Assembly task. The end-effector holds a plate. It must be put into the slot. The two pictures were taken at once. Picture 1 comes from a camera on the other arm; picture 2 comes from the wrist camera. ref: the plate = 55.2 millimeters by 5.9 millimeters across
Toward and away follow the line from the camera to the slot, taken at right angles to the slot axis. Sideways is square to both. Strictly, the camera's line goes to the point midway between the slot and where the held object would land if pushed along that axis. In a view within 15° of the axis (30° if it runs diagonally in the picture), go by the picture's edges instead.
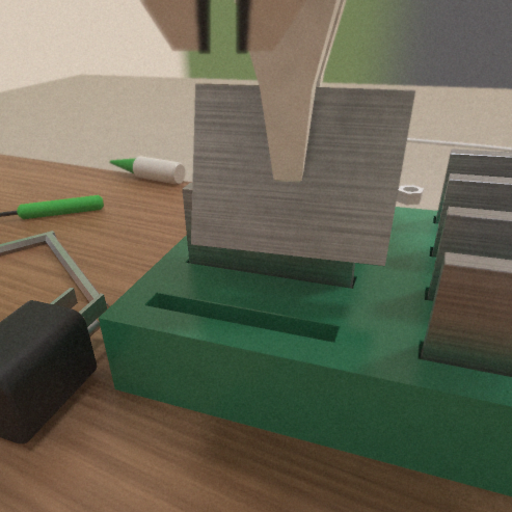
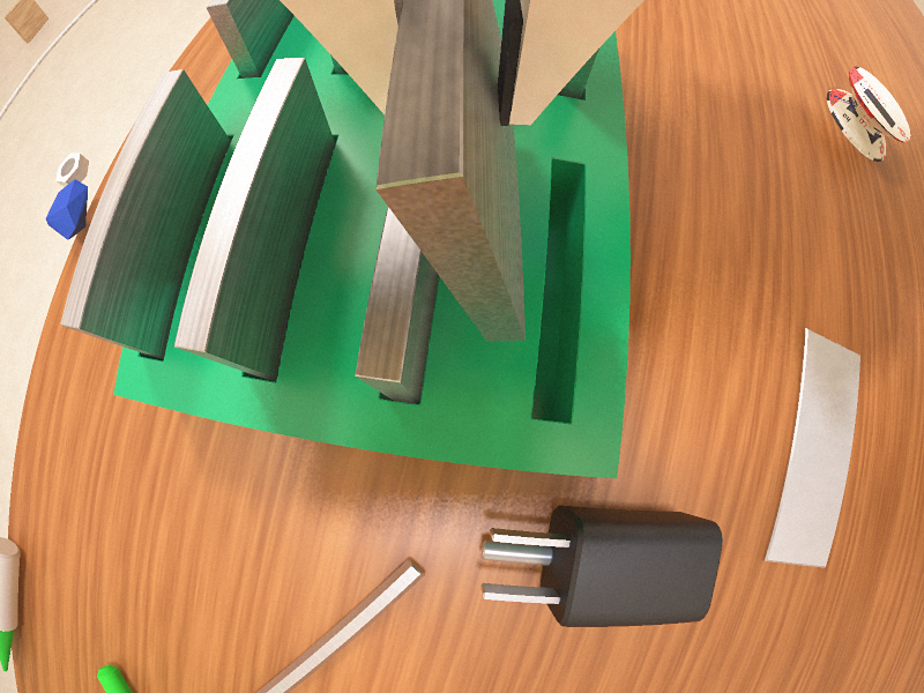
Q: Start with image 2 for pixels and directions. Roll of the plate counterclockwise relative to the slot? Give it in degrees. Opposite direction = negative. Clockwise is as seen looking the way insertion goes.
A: 7
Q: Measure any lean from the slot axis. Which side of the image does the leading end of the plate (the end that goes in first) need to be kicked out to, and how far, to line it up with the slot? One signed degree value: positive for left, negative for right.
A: 14°
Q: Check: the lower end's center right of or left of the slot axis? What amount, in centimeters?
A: Left, 1.71 cm
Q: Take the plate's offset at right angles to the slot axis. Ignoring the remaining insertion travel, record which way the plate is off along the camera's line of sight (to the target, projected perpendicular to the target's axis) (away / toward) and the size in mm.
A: Away, 4.8 mm
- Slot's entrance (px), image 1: (237, 314)
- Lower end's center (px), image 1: (284, 253)
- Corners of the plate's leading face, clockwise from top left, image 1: (190, 245), (197, 241), (383, 261), (384, 266)
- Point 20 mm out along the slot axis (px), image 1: (235, 252)
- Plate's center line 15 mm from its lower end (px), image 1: (290, 200)
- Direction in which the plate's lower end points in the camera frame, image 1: [-0.05, 0.94, 0.35]
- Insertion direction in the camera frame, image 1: [0.05, 0.83, 0.56]
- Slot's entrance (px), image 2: (564, 276)
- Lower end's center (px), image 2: (501, 188)
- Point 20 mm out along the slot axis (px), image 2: (594, 233)
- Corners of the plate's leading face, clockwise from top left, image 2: (481, 84), (510, 80), (525, 340), (487, 342)
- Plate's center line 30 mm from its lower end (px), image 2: (463, 61)
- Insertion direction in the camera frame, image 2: [-0.03, 0.20, 0.98]
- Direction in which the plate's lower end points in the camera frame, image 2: [0.22, 0.22, 0.95]
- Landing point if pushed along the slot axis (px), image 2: (494, 223)
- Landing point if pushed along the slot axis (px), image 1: (283, 293)
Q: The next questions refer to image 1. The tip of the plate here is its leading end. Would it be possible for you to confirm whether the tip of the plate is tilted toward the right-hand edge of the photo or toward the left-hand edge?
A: It is tilted toward the left-hand edge.
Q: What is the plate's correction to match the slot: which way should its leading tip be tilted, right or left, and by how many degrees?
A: Right, 5 degrees
